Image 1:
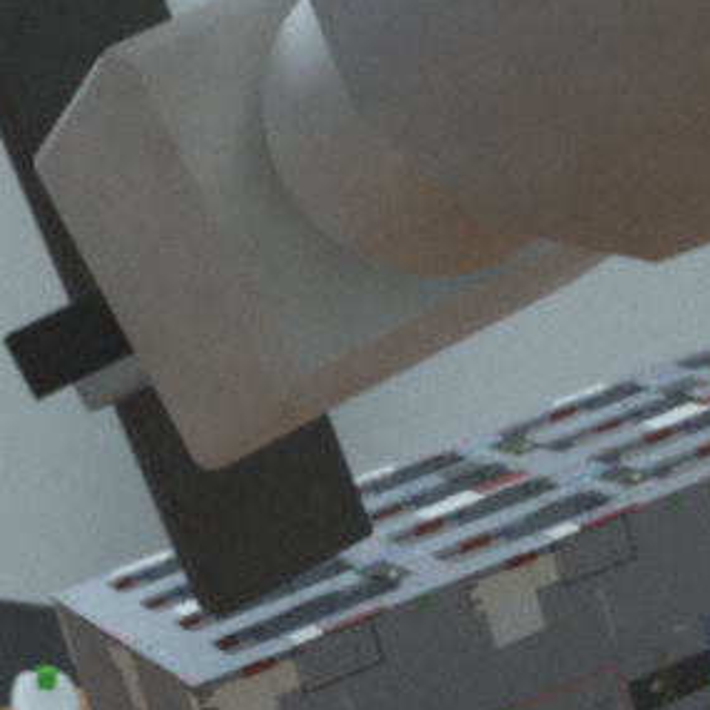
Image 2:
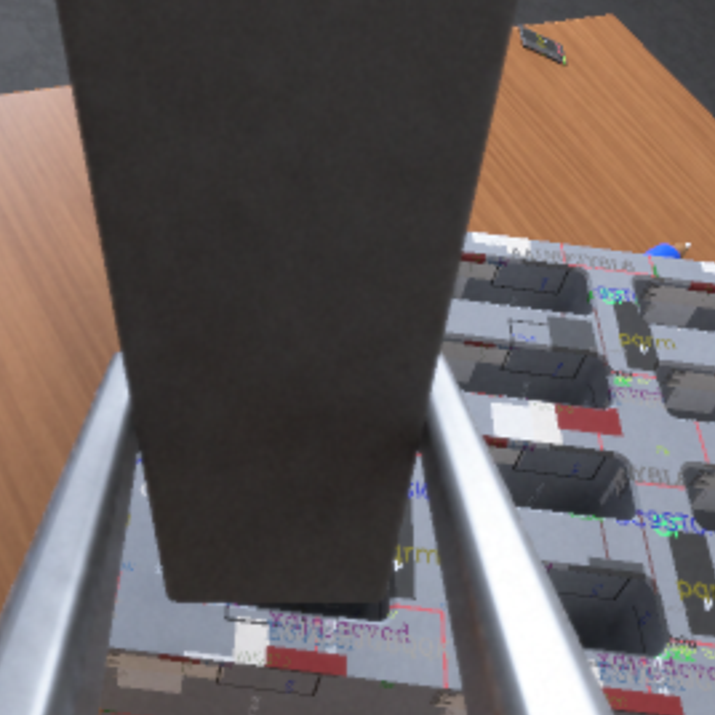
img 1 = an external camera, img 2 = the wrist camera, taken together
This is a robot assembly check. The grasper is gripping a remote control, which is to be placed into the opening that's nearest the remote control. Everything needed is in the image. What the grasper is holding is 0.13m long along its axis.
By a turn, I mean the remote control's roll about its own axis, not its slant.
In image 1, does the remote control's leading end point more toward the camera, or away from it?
away

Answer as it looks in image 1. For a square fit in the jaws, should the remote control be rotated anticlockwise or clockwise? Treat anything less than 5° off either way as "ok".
ok
